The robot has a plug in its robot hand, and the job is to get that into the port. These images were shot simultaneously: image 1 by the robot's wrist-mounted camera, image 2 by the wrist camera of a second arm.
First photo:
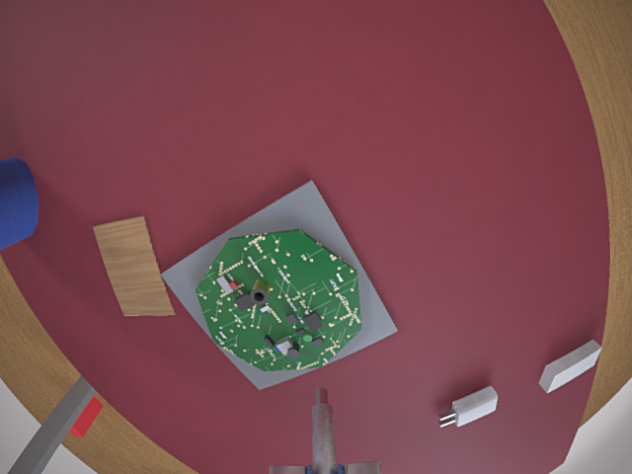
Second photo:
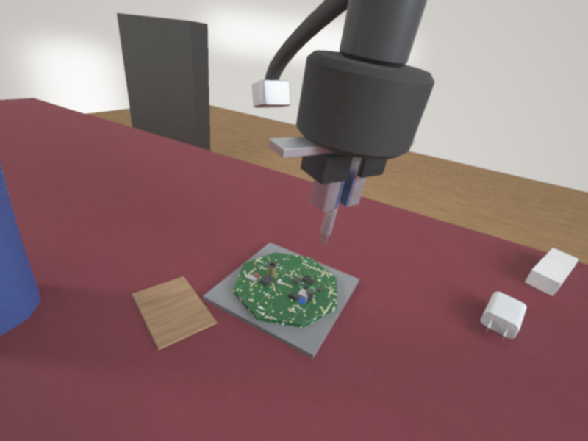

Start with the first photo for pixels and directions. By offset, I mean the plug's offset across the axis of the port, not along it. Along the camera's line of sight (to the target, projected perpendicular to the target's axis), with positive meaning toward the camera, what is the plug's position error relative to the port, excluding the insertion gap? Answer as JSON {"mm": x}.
{"mm": -26.5}

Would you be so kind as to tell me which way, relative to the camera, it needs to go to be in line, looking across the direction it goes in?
Toward the camera

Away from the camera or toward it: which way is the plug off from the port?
away

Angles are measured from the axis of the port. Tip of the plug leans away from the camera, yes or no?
No

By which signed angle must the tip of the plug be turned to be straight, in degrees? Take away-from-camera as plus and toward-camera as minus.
+5°

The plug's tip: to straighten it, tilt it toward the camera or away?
Away, by 5°.

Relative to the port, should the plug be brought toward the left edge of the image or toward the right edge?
It should be brought toward the left edge.

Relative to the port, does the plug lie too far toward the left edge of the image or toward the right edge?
It lies too far toward the right edge.

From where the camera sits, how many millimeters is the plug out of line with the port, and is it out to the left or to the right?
35.8 mm, to the right
